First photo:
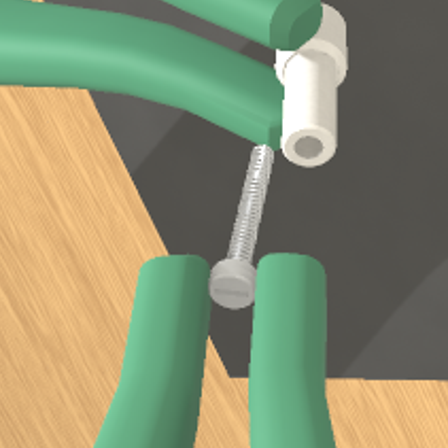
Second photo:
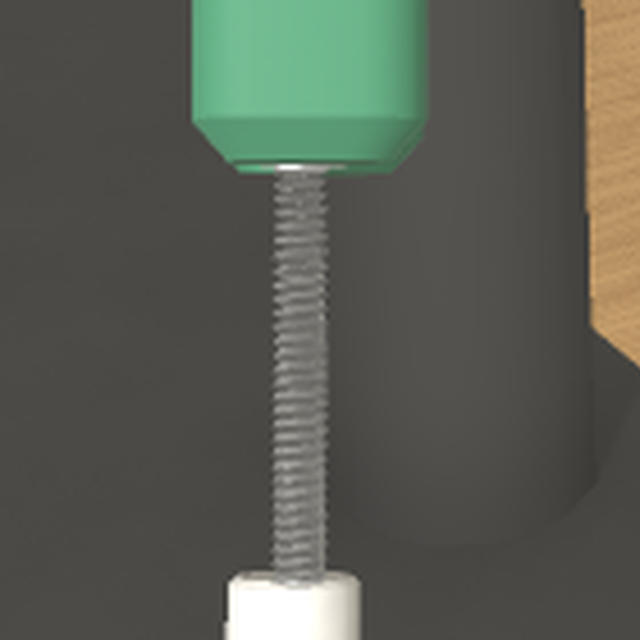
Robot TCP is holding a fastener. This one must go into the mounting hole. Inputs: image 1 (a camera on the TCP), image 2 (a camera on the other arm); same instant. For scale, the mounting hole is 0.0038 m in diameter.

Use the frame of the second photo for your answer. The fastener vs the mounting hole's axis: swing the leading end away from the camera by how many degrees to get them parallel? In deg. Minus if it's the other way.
-6
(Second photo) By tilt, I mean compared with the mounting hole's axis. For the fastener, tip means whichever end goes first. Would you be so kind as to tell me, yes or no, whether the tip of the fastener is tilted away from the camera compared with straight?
Yes
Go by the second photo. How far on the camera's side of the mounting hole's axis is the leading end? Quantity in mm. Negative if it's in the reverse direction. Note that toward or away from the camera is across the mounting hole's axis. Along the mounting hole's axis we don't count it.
6
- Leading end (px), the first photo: (263, 152)
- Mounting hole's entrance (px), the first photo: (308, 147)
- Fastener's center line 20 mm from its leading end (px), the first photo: (238, 263)
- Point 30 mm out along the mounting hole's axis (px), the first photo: (303, 323)
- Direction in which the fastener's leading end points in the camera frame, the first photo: [0.11, -0.52, 0.85]
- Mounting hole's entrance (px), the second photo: (293, 576)
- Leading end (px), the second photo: (299, 581)
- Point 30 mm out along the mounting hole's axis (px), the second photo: (295, 30)
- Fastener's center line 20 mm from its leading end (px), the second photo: (300, 203)
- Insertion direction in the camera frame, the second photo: [0.00, 1.00, -0.04]
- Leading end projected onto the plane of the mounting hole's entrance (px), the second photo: (299, 587)
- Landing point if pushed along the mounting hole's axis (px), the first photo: (263, 151)
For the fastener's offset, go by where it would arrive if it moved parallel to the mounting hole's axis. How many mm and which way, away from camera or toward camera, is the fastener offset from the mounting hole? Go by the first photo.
1 mm away from the camera.
